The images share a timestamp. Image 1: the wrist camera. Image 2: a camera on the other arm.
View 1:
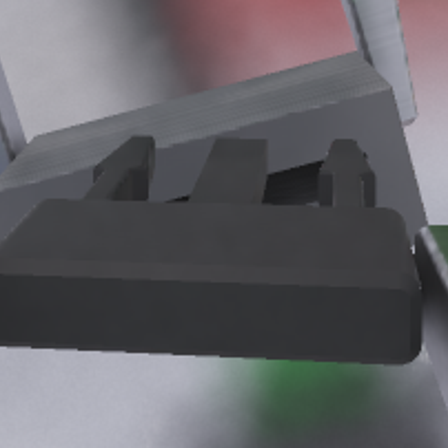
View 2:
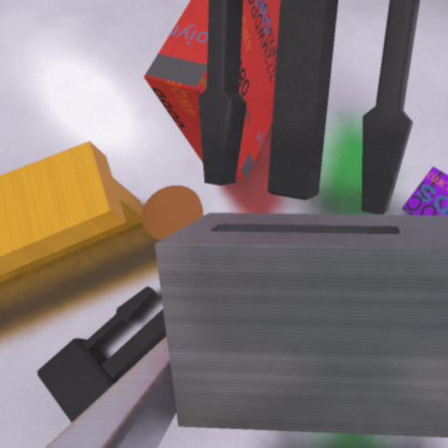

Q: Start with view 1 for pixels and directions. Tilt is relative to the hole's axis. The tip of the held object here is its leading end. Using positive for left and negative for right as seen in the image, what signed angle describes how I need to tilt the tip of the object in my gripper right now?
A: 6°
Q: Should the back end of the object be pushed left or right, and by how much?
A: Right, 6°
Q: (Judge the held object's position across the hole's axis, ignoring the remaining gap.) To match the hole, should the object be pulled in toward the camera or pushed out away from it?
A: Pushed out
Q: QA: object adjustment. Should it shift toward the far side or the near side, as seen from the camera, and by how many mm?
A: Far side, 8.1 mm
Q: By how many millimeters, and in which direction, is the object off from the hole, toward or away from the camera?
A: 8.1 mm toward the camera
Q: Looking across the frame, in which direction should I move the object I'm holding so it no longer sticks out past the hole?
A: To the right.
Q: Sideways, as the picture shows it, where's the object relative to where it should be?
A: Too far left
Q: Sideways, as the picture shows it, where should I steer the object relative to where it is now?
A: Further right
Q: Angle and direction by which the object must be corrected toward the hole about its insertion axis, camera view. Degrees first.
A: 14° counterclockwise
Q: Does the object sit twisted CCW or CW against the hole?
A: It sits twisted 14° CW.
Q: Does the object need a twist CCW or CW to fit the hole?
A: It needs a 14° twist CCW.
